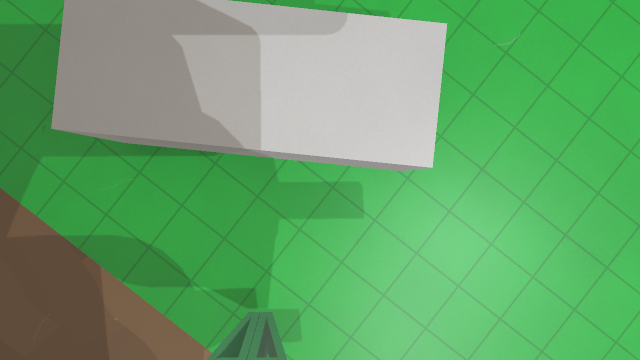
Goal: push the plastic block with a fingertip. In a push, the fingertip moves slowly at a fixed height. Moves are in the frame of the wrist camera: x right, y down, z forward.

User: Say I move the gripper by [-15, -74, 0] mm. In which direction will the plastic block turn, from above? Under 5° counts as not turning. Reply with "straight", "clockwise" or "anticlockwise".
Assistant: clockwise

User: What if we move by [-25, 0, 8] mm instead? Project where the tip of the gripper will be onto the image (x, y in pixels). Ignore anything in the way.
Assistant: [194, 320]
